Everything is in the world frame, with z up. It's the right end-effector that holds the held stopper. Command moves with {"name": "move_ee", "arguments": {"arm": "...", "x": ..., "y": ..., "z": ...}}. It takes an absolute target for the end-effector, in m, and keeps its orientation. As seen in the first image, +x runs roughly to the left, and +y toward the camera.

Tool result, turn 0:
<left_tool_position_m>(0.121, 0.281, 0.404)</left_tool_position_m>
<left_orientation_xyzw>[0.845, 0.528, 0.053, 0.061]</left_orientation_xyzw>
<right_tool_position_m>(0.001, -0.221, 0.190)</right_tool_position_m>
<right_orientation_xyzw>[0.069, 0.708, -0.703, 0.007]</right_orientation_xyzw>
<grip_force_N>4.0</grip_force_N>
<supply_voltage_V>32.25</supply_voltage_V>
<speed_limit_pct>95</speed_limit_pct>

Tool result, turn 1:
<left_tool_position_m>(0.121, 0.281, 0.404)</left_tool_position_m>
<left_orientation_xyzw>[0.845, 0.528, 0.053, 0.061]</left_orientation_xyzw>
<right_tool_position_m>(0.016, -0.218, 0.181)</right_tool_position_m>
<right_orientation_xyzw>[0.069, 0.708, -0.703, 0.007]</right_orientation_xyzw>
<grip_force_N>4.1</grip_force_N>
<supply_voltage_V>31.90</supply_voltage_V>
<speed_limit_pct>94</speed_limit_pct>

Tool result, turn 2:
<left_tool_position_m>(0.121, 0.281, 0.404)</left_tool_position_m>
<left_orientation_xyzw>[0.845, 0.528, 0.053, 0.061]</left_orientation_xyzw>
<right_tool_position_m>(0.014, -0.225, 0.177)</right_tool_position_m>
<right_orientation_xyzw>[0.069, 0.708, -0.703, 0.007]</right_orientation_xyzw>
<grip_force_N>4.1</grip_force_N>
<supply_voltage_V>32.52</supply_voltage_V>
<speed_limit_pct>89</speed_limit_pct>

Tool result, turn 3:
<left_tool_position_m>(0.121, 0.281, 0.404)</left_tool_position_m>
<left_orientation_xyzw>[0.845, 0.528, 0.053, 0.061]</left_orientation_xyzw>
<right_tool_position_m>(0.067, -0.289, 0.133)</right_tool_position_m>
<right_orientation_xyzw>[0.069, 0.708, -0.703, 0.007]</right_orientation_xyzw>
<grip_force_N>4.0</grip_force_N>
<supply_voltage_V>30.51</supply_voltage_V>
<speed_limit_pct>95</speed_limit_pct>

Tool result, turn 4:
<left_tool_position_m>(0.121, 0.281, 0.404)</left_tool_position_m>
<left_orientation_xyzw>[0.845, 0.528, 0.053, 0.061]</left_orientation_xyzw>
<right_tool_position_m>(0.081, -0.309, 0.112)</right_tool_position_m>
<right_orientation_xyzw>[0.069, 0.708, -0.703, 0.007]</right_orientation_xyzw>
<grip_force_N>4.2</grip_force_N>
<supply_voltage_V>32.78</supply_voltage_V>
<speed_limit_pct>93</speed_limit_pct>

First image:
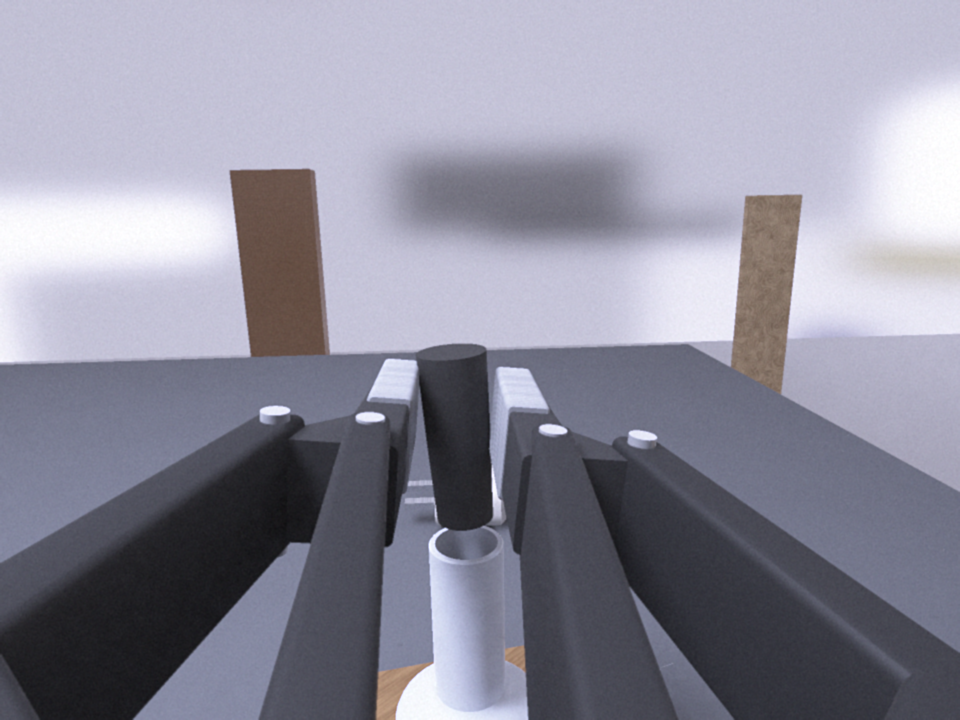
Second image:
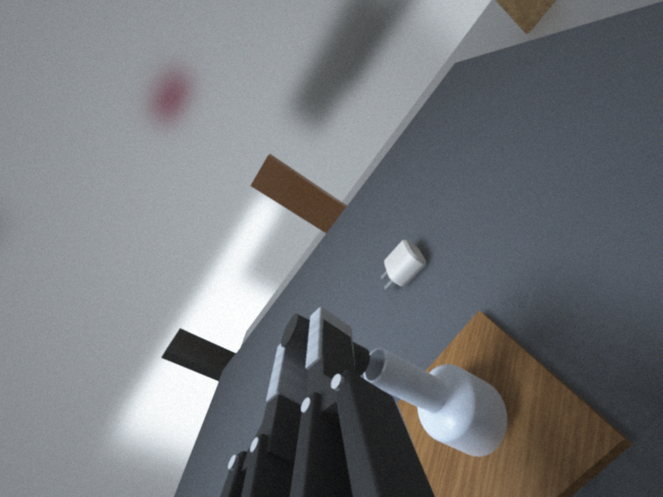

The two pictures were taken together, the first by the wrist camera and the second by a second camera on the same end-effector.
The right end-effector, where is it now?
(0.081, -0.309, 0.112)

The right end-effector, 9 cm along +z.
{"name": "move_ee", "arguments": {"arm": "right", "x": 0.081, "y": -0.309, "z": 0.202}}

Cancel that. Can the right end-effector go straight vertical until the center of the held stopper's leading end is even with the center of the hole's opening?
{"name": "move_ee", "arguments": {"arm": "right", "x": 0.081, "y": -0.309, "z": 0.103}}

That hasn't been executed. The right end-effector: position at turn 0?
(0.001, -0.221, 0.190)
